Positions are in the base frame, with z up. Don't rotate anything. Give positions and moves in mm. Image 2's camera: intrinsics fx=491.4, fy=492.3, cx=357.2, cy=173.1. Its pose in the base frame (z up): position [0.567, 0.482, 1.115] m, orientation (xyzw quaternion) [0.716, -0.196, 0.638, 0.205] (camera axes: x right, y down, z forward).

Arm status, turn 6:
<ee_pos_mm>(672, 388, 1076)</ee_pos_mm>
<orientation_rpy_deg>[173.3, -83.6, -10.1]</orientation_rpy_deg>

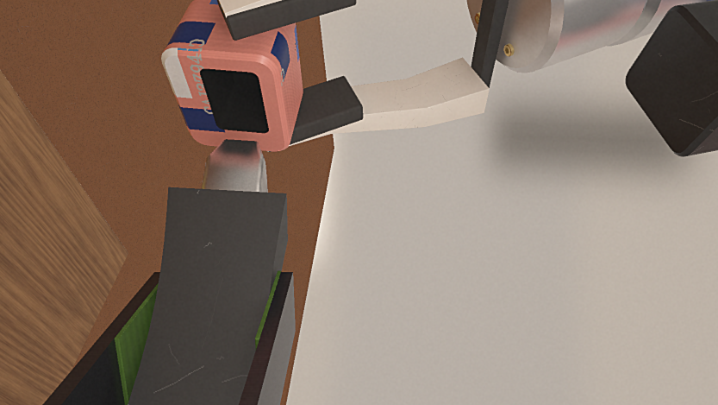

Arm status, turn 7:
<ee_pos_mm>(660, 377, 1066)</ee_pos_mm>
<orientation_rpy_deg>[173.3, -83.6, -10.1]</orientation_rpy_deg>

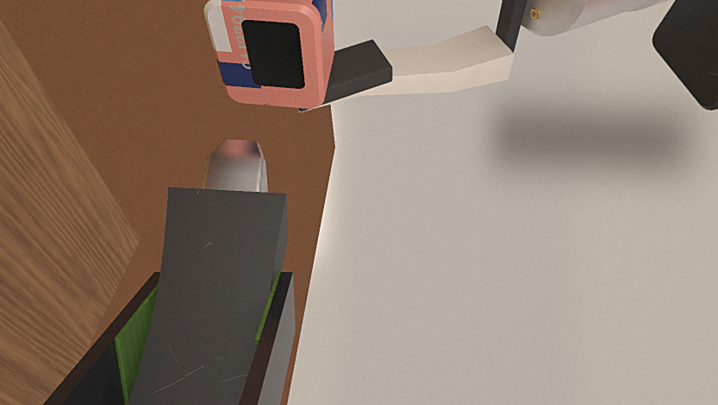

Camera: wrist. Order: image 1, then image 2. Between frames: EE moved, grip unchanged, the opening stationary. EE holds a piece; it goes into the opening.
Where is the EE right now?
(660, 377, 1066)
